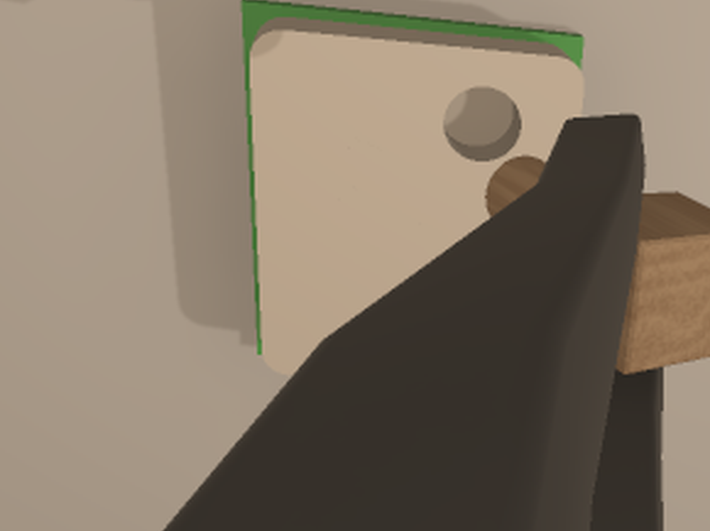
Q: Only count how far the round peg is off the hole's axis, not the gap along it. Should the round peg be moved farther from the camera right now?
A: Yes
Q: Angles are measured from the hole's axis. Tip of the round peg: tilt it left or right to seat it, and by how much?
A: Right by 17°
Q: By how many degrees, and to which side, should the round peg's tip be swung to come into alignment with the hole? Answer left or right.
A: 17 degrees, right
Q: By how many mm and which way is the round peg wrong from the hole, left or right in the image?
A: 0.9 mm right
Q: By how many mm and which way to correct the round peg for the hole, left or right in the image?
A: 0.9 mm left
